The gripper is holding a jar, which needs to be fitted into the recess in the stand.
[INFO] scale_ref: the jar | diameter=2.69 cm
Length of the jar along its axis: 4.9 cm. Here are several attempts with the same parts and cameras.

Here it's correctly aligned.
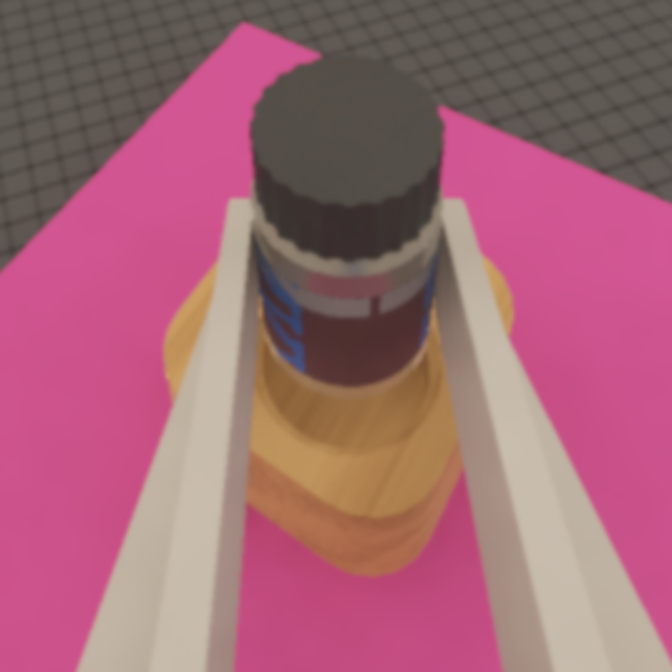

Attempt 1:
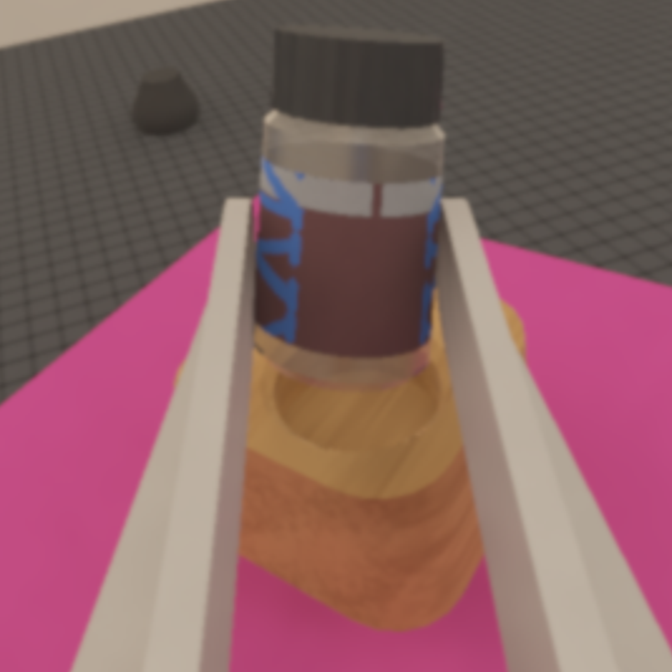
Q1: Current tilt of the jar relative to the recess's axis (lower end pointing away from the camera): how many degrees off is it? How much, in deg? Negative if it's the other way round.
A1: -16
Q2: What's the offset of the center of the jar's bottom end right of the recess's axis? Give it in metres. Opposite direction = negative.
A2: -0.0022

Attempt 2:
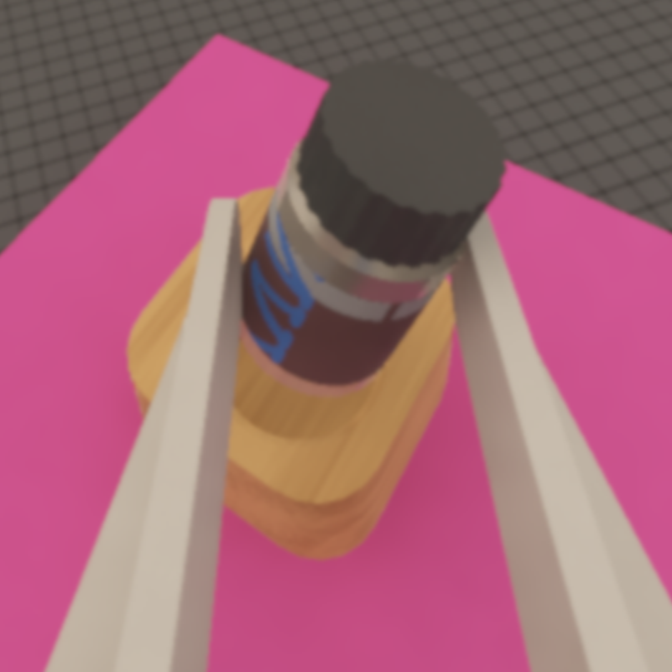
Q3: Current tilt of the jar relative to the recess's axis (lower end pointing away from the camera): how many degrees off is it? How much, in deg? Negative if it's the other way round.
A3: 1
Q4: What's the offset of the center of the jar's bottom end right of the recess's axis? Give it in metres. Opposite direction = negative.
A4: 0.0025

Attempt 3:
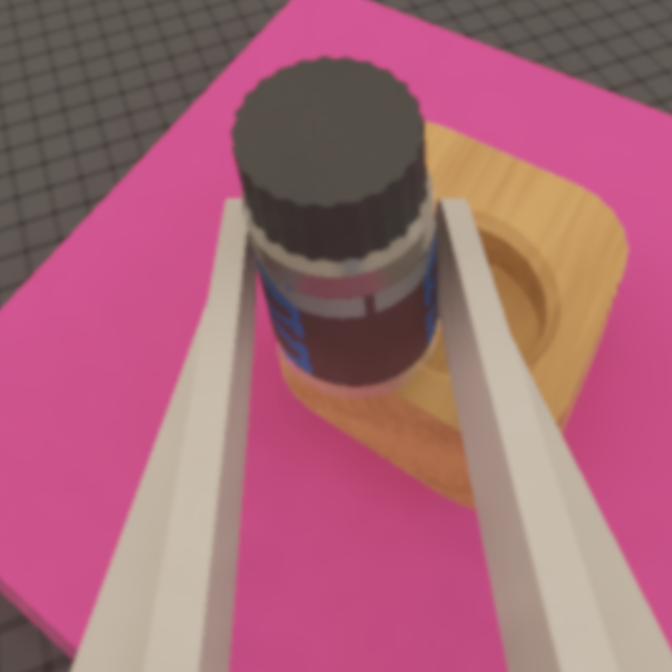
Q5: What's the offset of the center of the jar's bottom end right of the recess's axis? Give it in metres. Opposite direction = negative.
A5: -0.0164

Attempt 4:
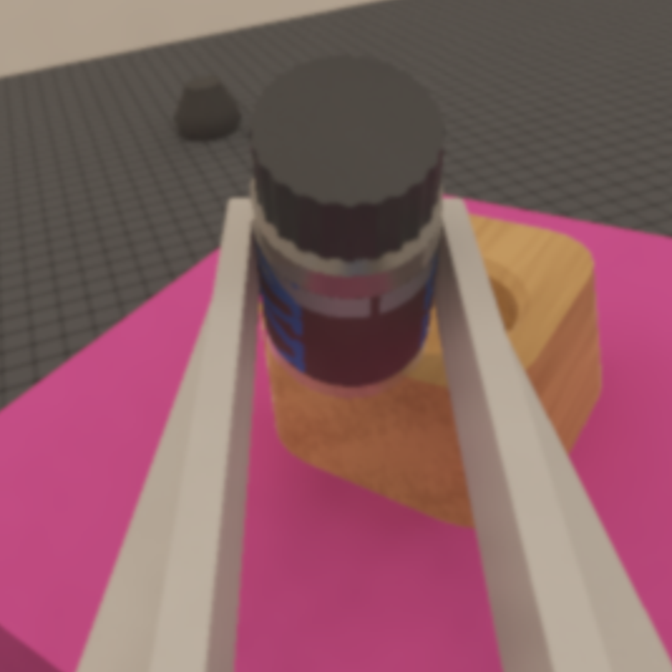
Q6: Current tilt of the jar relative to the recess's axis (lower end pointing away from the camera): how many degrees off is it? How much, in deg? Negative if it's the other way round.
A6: 28
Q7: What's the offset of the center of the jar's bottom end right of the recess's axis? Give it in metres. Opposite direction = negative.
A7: -0.0154

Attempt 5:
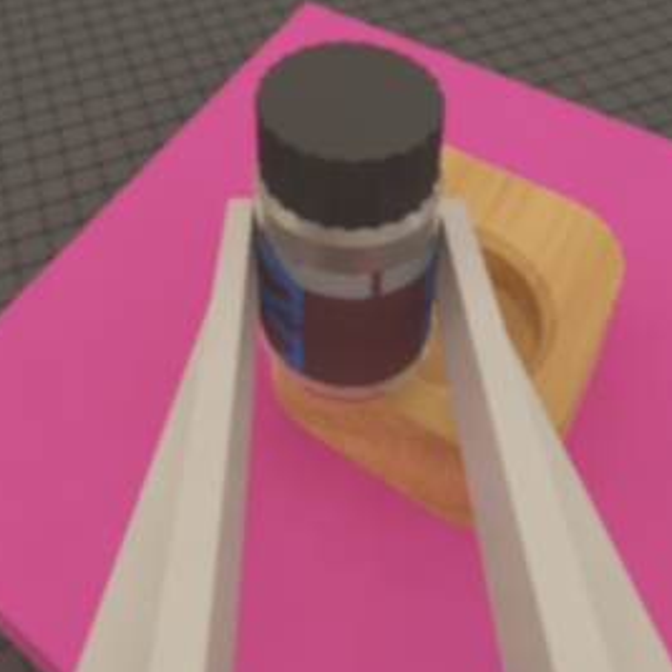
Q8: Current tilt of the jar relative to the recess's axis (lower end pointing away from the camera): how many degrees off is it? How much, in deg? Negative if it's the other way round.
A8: -6
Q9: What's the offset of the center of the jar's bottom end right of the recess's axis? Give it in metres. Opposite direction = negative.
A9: -0.0175
